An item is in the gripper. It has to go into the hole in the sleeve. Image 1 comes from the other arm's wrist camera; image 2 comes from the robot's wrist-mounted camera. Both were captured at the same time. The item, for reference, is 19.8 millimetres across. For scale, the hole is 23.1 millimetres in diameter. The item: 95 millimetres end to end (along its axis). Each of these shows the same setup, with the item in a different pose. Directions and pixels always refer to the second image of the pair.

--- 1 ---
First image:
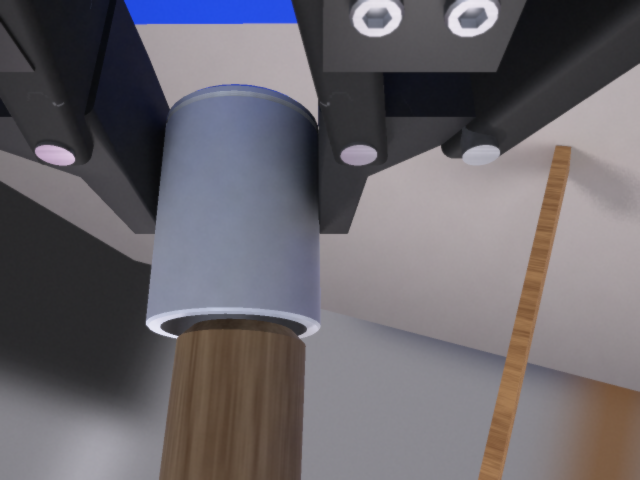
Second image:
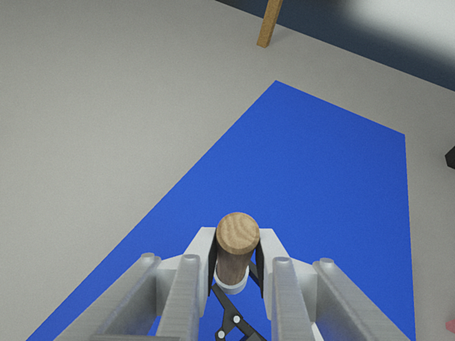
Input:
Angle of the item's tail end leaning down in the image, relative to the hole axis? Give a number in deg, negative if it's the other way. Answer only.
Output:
0.2
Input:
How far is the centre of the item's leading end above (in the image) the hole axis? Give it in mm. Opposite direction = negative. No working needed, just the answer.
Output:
-2.1
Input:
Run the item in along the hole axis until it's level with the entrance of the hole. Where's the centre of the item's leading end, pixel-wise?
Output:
(230, 272)
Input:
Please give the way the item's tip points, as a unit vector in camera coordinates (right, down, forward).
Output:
[-0.02, 0.51, 0.86]

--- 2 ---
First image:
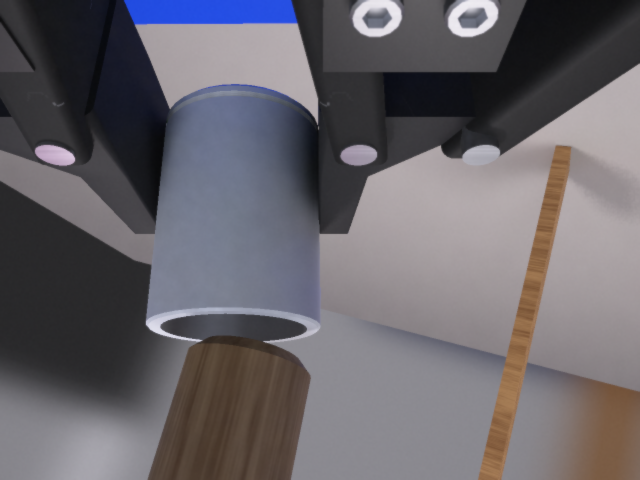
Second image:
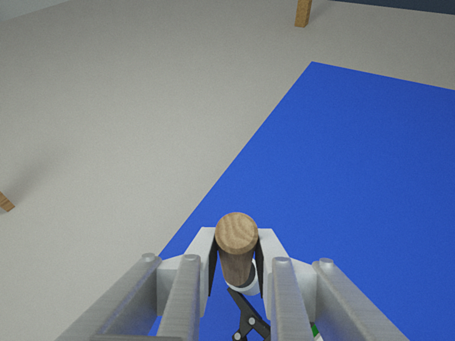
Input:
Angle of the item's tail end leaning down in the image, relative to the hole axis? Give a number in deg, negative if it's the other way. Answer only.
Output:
-1.4
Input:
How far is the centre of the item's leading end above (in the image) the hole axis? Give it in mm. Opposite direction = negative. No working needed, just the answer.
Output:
-0.8
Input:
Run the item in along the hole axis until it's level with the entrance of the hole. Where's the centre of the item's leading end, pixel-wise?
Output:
(236, 273)
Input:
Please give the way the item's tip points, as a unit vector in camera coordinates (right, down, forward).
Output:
[0.03, 0.51, 0.86]

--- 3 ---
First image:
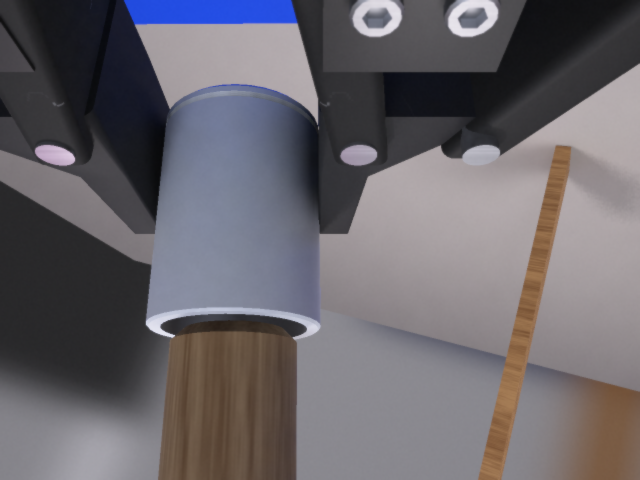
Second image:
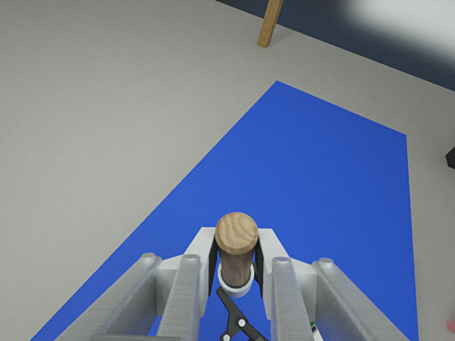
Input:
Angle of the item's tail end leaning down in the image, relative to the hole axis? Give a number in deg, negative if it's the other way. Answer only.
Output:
0.0
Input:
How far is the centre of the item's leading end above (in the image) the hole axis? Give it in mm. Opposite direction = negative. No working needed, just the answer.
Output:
0.0
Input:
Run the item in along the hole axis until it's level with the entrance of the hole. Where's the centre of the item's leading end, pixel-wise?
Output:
(235, 272)
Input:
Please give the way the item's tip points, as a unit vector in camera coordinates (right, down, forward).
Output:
[0.03, 0.51, 0.86]
